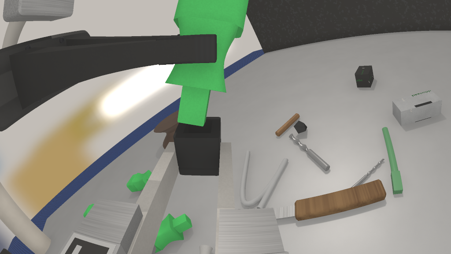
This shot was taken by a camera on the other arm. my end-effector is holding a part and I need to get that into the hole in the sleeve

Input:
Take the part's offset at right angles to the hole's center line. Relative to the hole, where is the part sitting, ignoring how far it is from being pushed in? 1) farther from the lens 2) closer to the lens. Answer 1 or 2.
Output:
2

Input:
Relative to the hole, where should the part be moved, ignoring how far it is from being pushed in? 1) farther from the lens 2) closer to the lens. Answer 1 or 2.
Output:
1

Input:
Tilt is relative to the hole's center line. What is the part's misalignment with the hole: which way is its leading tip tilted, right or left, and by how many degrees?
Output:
Left, 13 degrees

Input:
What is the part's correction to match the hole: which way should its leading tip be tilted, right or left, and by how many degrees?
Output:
Right, 13 degrees

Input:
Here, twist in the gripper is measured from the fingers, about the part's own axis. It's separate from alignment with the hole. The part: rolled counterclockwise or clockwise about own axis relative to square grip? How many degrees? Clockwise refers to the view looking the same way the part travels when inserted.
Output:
2° clockwise

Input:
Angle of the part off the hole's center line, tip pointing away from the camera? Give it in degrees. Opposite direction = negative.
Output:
-17
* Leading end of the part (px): (192, 122)
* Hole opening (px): (198, 126)
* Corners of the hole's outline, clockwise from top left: (187, 120), (212, 120), (210, 133), (183, 133)
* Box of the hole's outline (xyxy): [183, 120, 212, 133]
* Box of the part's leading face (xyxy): [178, 118, 204, 126]
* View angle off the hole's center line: 62°
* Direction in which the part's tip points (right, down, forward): [-0.17, 0.97, 0.17]
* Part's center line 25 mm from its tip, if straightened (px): (188, 73)
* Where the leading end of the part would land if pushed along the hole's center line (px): (192, 129)
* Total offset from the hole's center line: 4.1 mm
